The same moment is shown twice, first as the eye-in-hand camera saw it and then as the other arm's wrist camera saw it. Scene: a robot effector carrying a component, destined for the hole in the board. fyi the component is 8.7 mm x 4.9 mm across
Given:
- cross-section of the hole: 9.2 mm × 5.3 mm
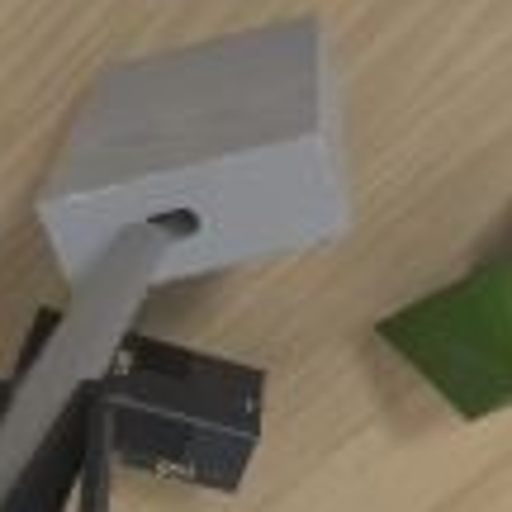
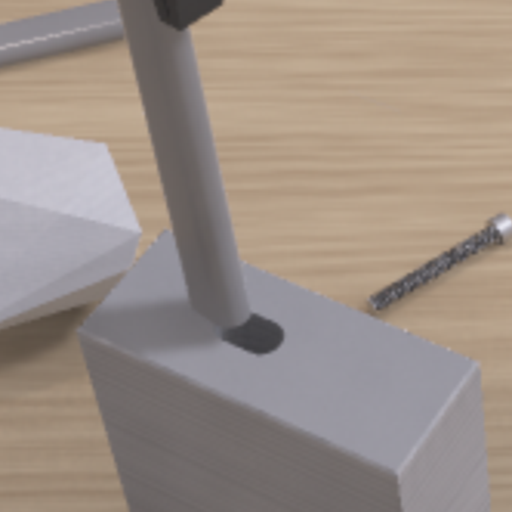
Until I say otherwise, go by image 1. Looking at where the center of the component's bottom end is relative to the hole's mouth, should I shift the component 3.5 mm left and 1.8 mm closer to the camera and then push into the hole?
Not yet. That move goes the wrong way. Tilt the component's rear end 7.1° right, pivoting on its tip. Turn it 13.4° counterclockwise, as seen from its rear end. Move the component 3.5 mm right and 1.8 mm closer to the camera. Then guide it straight in.
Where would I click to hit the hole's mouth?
(170, 226)
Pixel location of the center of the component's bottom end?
(144, 236)
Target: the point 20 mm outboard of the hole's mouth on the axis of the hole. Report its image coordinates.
(154, 294)
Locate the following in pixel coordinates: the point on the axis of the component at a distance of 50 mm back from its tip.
(37, 426)
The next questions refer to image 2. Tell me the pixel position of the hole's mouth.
(249, 331)
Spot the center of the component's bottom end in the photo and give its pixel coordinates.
(221, 310)
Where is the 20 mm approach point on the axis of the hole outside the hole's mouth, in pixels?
(226, 219)
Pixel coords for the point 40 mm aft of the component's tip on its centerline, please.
(159, 42)
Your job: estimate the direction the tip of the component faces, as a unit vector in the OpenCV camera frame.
[0.08, 0.73, 0.68]
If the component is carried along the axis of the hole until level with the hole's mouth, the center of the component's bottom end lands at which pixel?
(222, 318)
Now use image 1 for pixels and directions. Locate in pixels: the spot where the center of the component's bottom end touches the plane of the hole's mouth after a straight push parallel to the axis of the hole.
(145, 231)
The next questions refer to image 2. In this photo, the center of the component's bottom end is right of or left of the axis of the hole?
Left
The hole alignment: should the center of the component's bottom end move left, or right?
Right
